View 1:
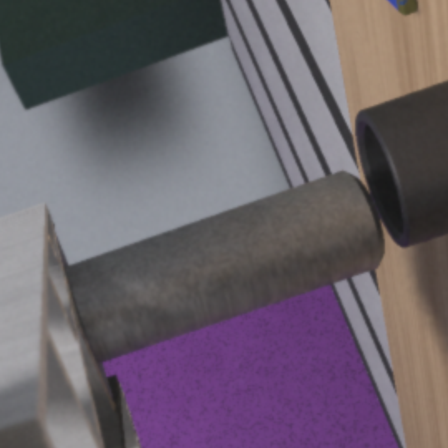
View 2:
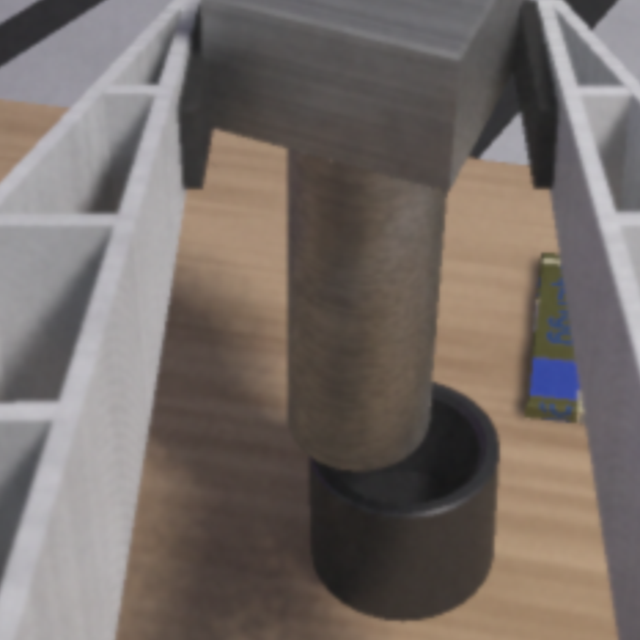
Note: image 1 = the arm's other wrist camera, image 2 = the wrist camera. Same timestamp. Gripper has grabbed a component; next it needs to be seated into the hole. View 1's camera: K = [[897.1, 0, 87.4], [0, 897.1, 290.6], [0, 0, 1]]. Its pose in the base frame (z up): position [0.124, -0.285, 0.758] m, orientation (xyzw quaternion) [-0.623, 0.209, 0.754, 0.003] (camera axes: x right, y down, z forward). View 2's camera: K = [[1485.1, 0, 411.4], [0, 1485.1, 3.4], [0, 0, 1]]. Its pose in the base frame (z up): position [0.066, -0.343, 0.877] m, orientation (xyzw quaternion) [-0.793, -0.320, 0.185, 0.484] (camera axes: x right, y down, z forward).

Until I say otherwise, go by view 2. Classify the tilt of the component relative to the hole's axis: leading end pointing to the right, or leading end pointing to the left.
Left
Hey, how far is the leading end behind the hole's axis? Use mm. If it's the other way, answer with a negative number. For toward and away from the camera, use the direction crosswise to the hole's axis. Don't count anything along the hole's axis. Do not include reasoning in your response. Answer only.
0.0
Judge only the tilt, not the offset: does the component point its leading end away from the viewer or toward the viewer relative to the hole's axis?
Away
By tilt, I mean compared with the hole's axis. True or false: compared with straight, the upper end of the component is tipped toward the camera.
True
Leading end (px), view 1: (365, 217)
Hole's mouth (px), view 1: (379, 180)
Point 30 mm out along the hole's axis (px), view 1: (228, 230)
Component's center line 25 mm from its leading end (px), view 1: (243, 259)
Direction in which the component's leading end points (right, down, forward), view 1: [0.94, -0.33, -0.04]
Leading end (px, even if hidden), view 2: (358, 420)
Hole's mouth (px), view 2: (404, 441)
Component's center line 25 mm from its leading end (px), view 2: (363, 291)
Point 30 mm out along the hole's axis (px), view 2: (407, 274)
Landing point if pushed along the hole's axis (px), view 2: (358, 442)
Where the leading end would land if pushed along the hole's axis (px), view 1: (386, 210)
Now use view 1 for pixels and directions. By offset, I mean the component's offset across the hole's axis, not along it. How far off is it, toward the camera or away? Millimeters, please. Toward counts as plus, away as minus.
-3.0 mm
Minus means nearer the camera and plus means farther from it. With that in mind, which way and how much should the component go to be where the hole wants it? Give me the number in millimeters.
-3.0 mm
